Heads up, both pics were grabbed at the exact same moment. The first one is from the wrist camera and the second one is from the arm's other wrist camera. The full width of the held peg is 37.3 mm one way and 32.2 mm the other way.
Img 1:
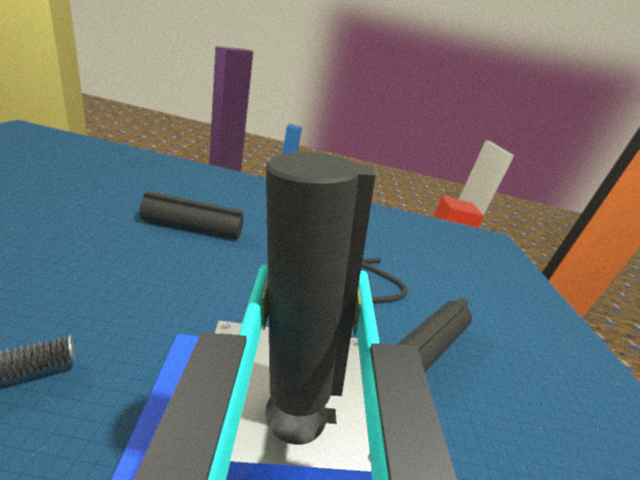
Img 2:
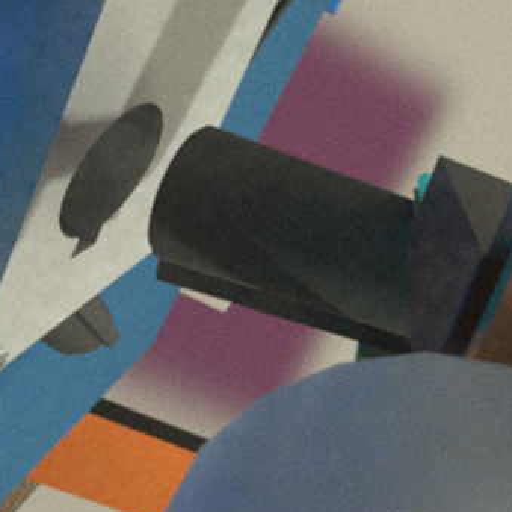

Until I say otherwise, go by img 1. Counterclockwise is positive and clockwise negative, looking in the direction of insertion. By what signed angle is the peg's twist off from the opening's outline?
-3°
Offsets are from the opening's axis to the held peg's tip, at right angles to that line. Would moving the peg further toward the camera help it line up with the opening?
Yes
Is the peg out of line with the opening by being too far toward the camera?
No
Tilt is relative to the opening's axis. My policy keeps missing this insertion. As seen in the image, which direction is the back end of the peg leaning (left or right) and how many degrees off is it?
Left, 8 degrees
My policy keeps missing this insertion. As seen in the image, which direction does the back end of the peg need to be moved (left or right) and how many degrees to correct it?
Right, 8 degrees
